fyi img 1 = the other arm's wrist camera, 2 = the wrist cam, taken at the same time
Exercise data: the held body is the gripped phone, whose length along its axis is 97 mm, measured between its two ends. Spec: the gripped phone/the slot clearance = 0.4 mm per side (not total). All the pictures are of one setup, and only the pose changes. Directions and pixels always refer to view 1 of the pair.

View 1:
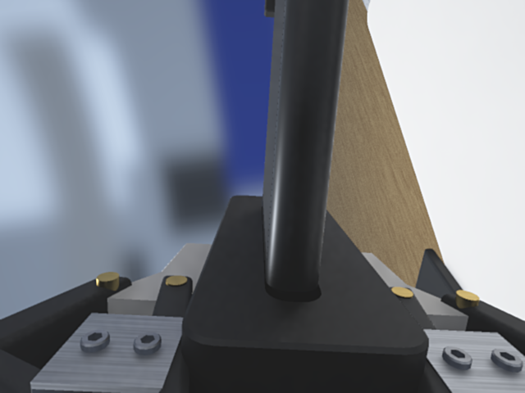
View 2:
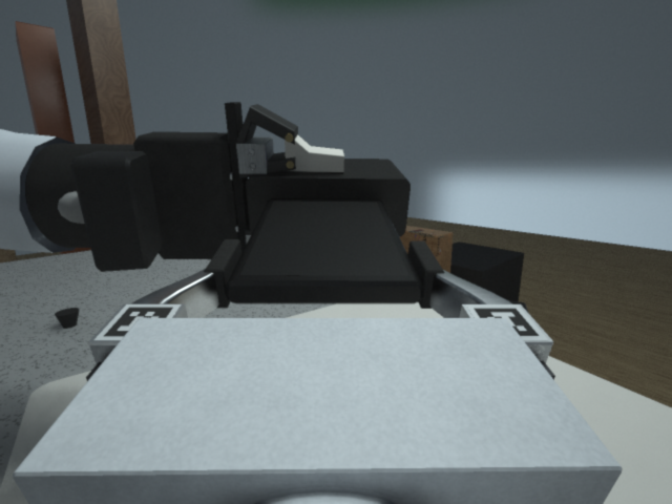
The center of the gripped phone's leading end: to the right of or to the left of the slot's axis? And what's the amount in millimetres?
0.4 mm left
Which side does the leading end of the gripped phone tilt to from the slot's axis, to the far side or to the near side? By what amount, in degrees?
0°
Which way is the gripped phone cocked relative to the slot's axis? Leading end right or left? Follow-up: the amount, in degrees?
0°

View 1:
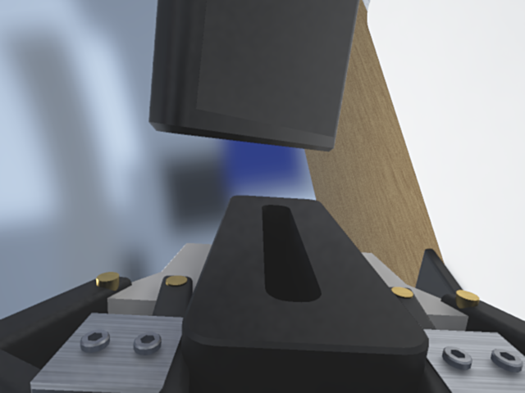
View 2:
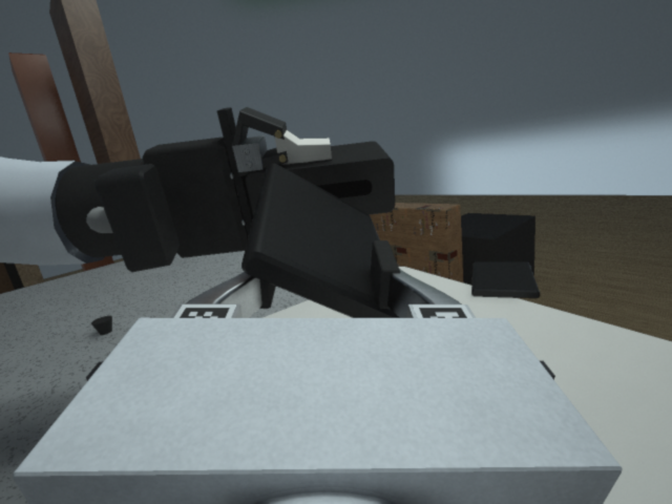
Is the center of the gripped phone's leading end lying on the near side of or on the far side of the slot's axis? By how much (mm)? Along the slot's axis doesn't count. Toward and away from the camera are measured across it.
1.1 mm to the far side
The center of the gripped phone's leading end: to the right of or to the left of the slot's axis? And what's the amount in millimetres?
5.9 mm left
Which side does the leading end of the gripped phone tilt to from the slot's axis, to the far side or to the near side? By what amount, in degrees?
2° to the near side
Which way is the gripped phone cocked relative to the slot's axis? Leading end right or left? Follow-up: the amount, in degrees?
4° left
